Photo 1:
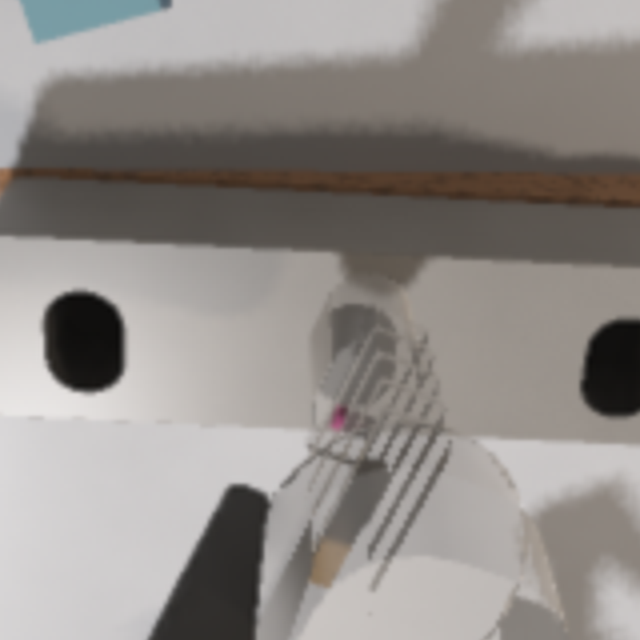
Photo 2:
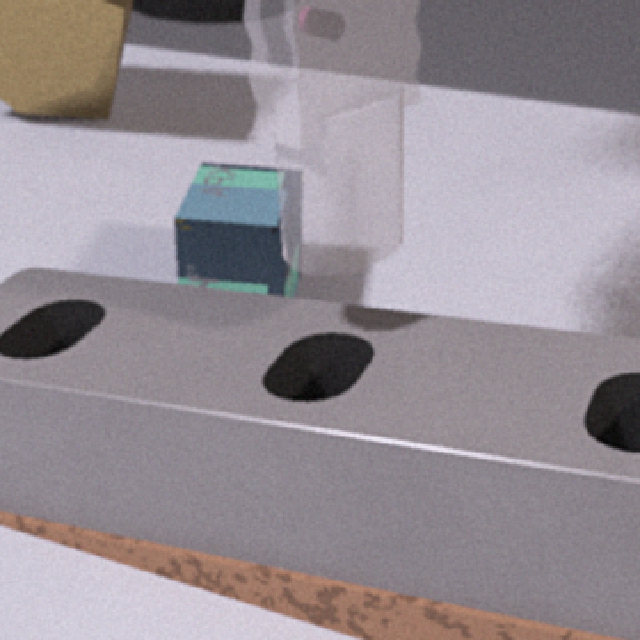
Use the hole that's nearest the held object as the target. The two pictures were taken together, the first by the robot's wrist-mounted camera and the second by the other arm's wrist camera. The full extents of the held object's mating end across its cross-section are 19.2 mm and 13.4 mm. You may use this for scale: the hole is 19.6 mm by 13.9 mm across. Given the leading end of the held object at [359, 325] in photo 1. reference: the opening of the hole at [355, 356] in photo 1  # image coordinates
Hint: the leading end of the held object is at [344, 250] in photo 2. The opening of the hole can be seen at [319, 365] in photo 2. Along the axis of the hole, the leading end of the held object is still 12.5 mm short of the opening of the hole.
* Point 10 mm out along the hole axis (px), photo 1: [355, 384]
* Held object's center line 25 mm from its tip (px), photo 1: [367, 404]
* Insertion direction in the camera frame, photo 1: [0.00, -0.47, 0.88]
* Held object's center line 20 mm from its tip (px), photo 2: [339, 116]
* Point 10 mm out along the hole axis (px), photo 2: [312, 303]
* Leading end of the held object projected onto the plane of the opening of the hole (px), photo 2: [350, 326]
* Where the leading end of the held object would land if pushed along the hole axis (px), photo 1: [359, 291]
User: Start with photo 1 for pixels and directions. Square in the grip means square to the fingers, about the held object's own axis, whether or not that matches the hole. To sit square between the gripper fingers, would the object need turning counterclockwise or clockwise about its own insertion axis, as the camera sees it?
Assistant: Clockwise
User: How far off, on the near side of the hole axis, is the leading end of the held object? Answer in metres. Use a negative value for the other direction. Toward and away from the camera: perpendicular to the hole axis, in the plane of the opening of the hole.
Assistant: 0.0121
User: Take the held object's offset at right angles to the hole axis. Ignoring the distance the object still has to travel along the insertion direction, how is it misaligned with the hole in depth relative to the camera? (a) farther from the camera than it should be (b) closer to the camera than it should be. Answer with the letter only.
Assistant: b
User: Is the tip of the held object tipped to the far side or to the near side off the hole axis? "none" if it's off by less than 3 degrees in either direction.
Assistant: none
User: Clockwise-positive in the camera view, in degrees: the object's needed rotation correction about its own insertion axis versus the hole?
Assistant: -21°
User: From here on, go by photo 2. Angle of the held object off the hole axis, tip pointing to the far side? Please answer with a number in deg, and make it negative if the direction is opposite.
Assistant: 1
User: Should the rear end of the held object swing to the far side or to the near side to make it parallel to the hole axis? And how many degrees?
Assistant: 1 degree to the far side
